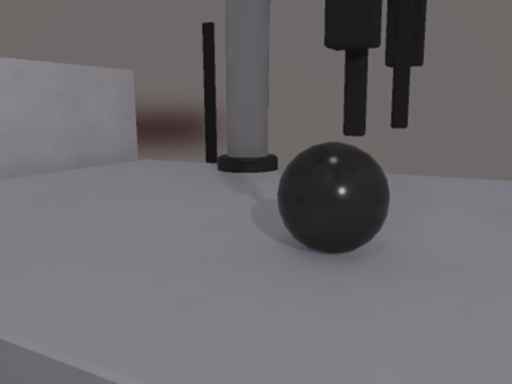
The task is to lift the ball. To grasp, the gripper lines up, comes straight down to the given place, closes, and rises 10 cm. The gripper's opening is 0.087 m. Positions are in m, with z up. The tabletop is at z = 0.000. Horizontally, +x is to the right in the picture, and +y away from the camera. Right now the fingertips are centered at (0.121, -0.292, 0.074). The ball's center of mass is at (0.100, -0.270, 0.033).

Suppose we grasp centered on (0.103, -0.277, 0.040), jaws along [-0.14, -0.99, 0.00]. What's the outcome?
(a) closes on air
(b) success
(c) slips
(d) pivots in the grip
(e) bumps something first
b
